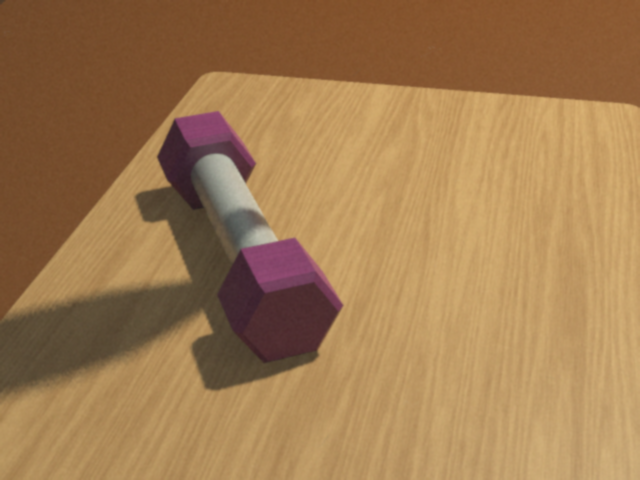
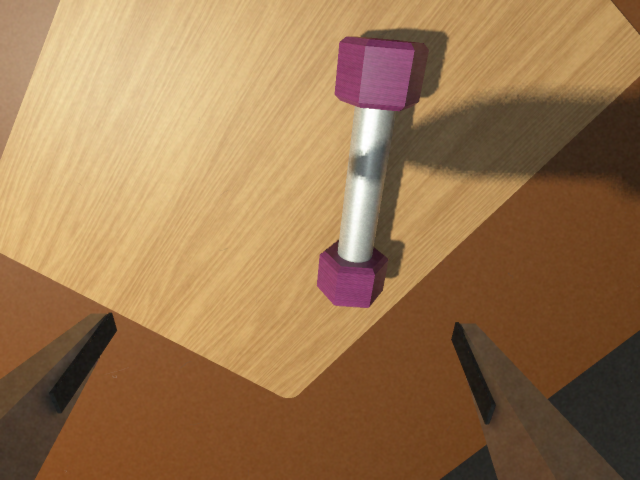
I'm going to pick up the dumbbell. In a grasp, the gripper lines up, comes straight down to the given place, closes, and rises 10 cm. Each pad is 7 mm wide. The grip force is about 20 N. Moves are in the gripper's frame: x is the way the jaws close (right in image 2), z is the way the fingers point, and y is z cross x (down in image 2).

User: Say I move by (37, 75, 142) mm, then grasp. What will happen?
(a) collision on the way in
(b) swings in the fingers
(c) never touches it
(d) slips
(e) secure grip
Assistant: b

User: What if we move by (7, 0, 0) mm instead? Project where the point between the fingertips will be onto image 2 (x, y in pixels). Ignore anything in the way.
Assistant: (305, 326)

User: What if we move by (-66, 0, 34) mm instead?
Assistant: (122, 262)
